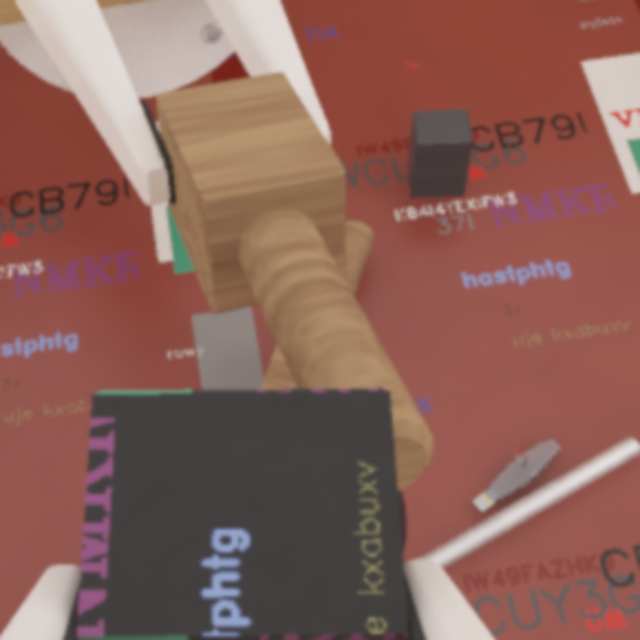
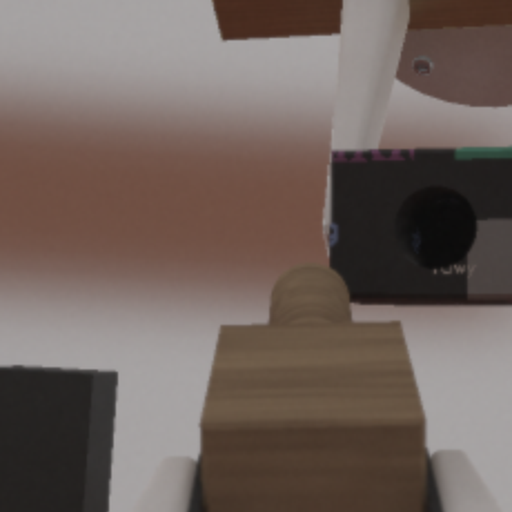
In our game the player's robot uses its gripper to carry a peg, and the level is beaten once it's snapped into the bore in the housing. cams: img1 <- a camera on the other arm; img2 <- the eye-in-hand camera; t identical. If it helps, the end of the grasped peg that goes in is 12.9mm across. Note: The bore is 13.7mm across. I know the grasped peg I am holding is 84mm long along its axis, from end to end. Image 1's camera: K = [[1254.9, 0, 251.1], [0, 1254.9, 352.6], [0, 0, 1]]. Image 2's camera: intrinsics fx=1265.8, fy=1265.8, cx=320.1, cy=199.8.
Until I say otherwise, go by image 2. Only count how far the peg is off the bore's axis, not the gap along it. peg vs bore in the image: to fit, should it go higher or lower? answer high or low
high
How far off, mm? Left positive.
21 mm
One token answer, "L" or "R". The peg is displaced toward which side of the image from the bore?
L
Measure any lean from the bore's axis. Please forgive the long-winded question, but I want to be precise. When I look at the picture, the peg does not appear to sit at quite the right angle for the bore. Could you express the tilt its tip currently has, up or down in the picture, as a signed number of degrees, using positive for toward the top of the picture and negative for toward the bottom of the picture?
+19°
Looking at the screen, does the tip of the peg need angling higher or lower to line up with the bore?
Lower
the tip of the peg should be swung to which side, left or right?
right
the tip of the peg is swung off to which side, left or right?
left
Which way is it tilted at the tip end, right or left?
left
